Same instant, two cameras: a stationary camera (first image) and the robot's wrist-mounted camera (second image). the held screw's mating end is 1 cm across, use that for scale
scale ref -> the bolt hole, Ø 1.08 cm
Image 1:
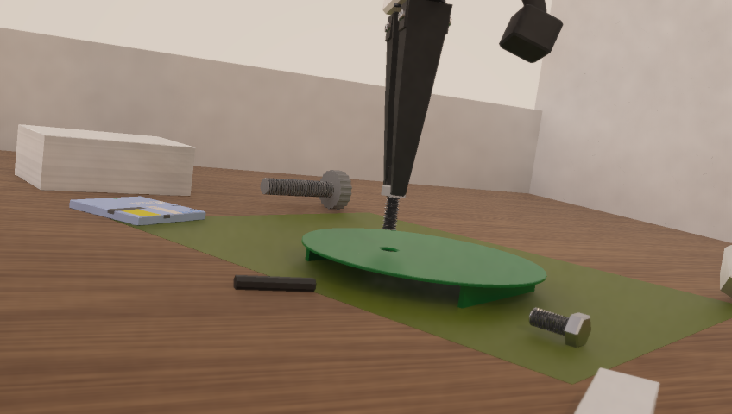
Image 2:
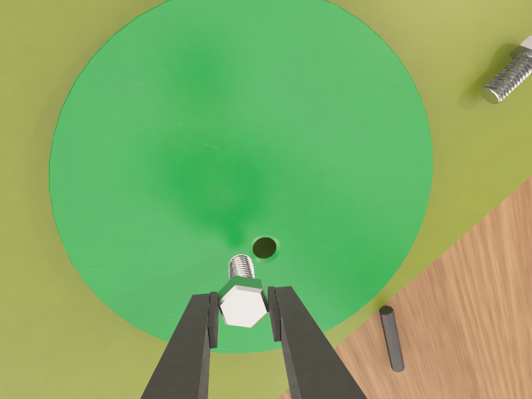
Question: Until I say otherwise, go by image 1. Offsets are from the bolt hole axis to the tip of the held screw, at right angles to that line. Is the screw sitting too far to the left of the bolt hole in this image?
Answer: Yes
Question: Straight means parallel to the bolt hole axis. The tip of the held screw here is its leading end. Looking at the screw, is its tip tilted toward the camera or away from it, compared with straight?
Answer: toward
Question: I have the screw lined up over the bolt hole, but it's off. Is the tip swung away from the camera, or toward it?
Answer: Toward the camera.
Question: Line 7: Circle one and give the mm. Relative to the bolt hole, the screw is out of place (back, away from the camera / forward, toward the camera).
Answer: Back, away from the camera, 12 mm
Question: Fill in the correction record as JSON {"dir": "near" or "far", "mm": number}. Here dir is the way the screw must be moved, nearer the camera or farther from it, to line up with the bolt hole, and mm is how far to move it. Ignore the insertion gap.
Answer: {"dir": "near", "mm": 12}
